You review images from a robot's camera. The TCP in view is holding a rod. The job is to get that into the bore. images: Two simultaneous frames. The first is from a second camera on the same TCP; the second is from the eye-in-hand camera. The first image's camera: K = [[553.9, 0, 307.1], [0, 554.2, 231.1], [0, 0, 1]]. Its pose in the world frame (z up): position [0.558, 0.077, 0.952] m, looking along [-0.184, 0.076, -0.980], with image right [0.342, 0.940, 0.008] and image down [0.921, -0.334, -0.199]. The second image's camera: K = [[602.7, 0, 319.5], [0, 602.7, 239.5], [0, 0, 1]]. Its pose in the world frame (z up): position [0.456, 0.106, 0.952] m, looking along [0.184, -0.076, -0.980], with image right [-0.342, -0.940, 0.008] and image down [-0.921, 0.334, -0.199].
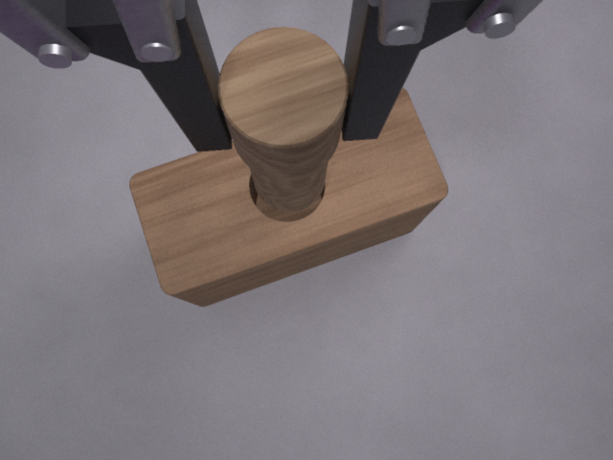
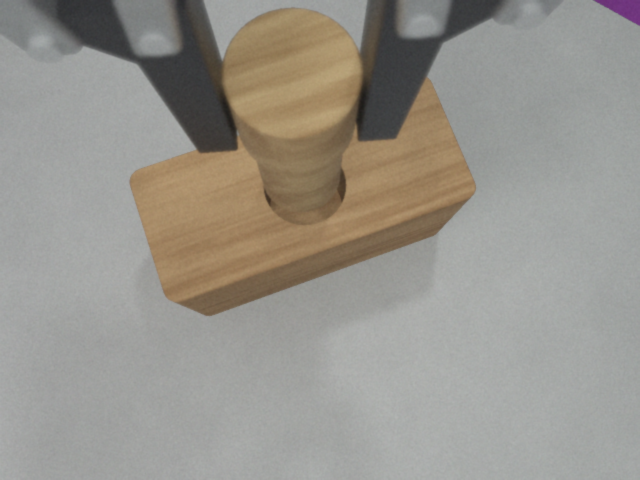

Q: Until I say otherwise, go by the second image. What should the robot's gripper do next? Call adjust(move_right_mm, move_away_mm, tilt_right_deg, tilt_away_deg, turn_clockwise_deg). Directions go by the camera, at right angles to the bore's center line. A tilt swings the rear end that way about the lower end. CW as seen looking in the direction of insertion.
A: adjust(1.0, -0.4, 0, 0, 0)
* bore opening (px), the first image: [287, 184]
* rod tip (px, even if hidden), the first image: [289, 179]
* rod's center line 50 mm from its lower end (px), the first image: [285, 117]
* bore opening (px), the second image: [304, 184]
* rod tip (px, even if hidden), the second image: [301, 176]
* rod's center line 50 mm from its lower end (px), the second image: [295, 106]
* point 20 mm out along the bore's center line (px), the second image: [303, 164]
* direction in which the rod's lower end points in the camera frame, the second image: [0.00, 0.20, 0.98]
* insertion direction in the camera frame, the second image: [-0.01, 0.20, 0.98]
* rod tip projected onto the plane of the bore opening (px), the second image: [301, 184]
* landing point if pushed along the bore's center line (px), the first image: [290, 185]
